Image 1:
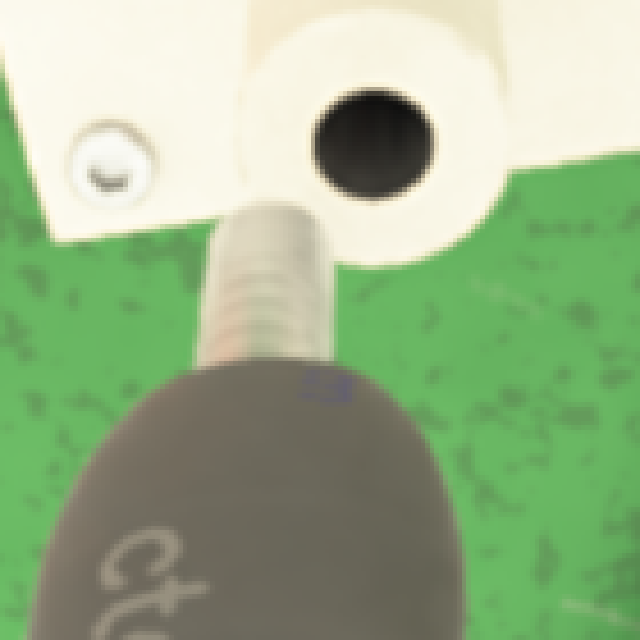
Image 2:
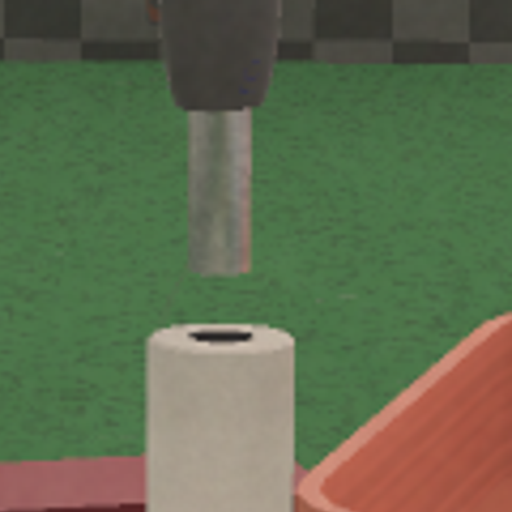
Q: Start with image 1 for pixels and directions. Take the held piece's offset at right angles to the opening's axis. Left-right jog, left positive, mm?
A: -5 mm

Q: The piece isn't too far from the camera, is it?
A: Yes, it is.
